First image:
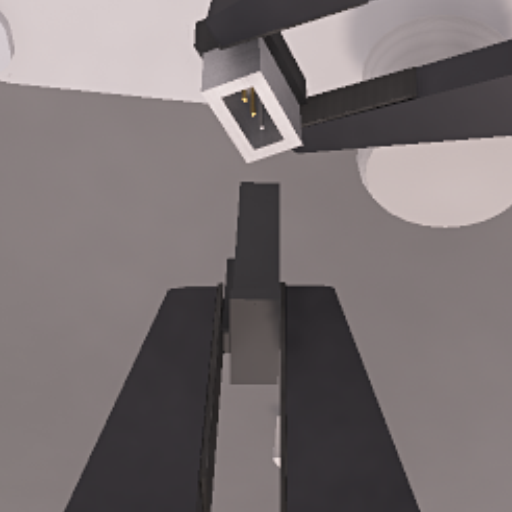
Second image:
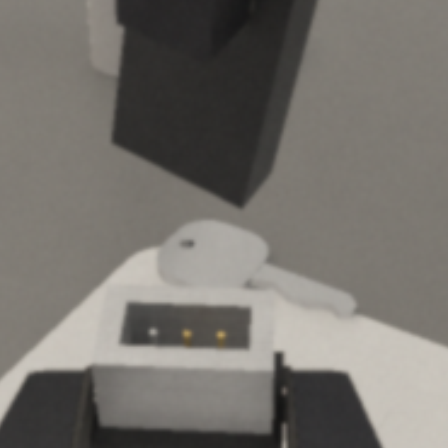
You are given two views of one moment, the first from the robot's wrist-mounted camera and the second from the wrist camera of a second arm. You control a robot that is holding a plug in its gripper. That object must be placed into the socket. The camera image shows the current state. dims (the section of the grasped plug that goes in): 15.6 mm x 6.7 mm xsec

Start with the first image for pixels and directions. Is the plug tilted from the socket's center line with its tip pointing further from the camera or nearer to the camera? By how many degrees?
further, 10 degrees

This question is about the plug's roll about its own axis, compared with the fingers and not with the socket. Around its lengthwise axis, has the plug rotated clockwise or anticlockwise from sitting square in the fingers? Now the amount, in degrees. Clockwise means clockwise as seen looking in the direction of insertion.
clockwise, 2 degrees

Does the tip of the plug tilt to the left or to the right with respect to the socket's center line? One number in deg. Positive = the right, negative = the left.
2

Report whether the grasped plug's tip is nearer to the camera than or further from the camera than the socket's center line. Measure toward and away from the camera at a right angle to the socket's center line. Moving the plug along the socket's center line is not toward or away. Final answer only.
nearer

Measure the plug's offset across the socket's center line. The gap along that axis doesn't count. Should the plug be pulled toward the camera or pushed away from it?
pushed

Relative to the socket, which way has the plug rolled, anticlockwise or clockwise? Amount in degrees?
clockwise, 25 degrees
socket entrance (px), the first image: (253, 119)
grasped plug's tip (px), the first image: (259, 217)
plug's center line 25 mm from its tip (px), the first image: (255, 324)
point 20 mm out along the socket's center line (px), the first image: (254, 192)
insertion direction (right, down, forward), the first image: [-0.05, -0.64, 0.77]
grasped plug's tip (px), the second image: (191, 159)
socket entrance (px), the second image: (186, 325)
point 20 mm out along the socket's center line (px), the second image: (179, 206)
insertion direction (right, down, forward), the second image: [0.01, 0.78, 0.62]
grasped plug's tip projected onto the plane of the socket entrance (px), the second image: (199, 335)
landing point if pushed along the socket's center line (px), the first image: (256, 111)

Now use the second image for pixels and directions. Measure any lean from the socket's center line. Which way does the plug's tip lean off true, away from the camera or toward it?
Away

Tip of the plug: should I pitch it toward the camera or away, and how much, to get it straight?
Toward, 3°
